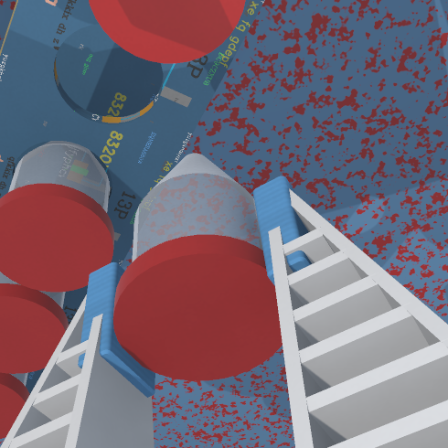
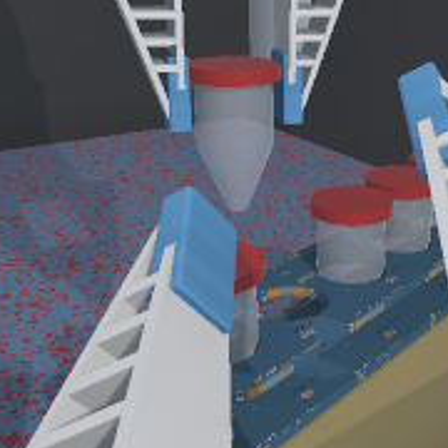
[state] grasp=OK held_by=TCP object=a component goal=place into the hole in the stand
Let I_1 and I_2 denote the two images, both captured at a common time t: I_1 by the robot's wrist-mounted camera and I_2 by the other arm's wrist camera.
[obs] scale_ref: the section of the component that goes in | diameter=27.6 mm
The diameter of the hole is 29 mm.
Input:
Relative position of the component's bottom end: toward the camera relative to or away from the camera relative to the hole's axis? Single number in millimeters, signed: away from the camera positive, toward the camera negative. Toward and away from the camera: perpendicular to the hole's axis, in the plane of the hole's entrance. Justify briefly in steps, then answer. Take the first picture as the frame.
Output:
The first picture: leading end at [194, 165], hole at [109, 76]
The second picture: leading end at [237, 208], hole at [290, 301]
Let g be the gap along the axis, d the offset away from the first picture's camera, and s the offset to the right in the first picture
s ≈ 22.5 mm
In the first picture it looks 16.7 mm out along the axis: 0.43 g + 0.89 d - 0.12 s = 16.7
In the second picture it looks 34.8 mm out along the axis: 0.89 g + 0.43 d + 0.15 s = 34.8
Solving: g = 32.3 mm, d = 6.2 mm
So: 6.2
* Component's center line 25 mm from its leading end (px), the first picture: [198, 227]
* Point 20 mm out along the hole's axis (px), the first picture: [104, 112]
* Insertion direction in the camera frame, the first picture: [-0.10, -0.65, 0.76]
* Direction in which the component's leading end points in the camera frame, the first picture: [-0.10, -0.65, 0.76]
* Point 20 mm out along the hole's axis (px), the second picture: [289, 251]
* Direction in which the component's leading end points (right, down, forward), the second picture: [-0.02, 0.95, 0.30]
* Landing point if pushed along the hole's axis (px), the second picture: [239, 287]
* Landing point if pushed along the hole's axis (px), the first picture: [191, 103]
